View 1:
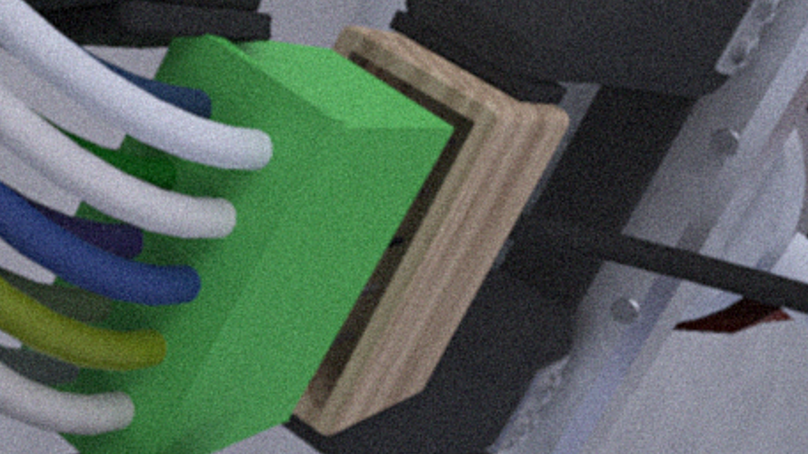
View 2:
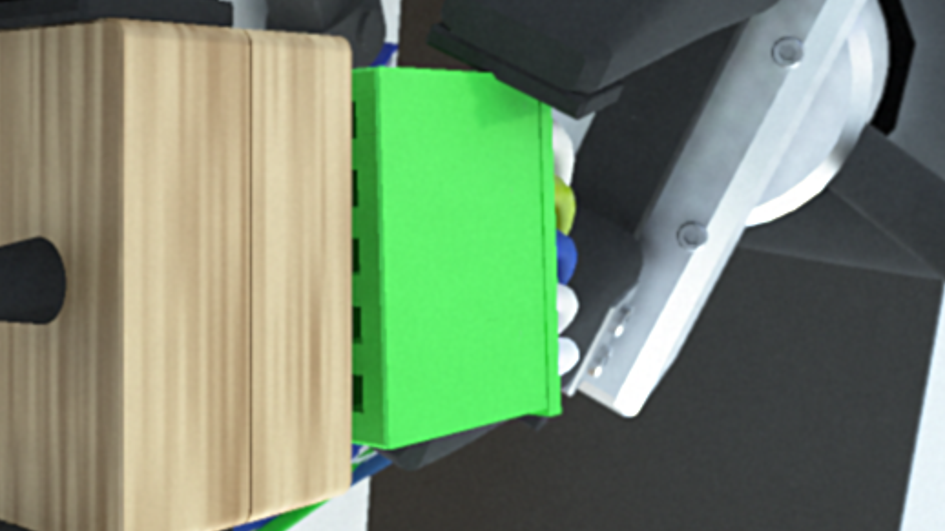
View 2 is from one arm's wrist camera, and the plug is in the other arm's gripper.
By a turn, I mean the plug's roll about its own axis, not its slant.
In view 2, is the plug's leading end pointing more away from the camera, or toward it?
toward
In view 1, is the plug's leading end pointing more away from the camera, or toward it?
away
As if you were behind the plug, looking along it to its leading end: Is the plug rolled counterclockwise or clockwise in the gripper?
clockwise
